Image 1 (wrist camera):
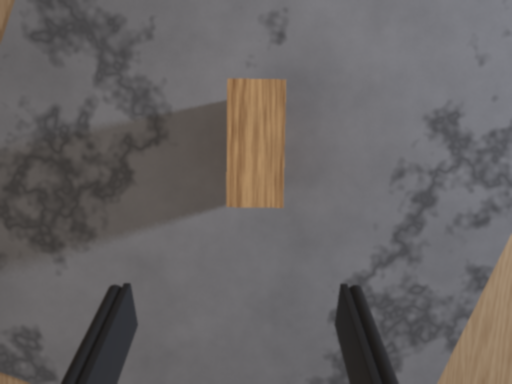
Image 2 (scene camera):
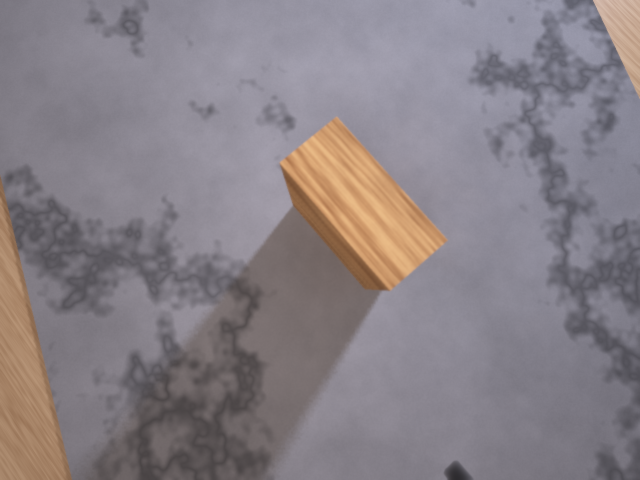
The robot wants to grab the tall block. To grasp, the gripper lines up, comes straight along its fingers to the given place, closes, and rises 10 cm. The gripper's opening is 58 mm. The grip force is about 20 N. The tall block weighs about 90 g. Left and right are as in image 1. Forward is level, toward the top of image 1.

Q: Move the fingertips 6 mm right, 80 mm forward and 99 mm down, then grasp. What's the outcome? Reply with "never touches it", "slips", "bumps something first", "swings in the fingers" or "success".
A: success

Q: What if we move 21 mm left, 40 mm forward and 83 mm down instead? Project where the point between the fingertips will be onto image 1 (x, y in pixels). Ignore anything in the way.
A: (200, 157)

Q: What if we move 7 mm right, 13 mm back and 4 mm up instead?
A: (259, 356)

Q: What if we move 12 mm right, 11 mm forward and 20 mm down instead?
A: (273, 249)

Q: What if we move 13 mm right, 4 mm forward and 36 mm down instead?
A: (274, 255)
